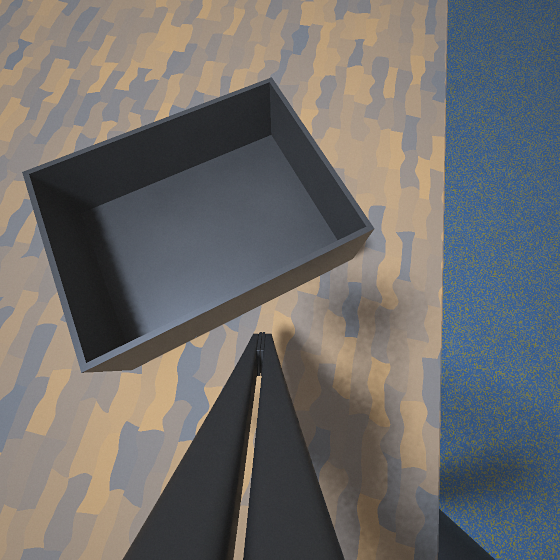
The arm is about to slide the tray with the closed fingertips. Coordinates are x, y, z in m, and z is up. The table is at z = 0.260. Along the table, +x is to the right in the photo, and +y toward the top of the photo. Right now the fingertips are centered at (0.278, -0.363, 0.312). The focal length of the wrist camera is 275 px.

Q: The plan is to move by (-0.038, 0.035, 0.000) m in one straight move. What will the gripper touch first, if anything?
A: The tray

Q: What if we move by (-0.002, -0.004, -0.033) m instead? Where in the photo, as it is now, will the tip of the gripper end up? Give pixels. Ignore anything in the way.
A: (262, 353)

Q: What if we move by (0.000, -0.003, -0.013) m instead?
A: (263, 350)

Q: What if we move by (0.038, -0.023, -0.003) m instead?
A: (324, 384)

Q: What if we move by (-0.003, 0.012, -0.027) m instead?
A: (261, 329)

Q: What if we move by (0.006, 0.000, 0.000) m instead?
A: (272, 344)

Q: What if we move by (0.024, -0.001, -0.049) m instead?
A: (296, 349)

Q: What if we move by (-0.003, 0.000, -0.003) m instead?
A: (258, 344)

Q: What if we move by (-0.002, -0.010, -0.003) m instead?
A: (260, 360)
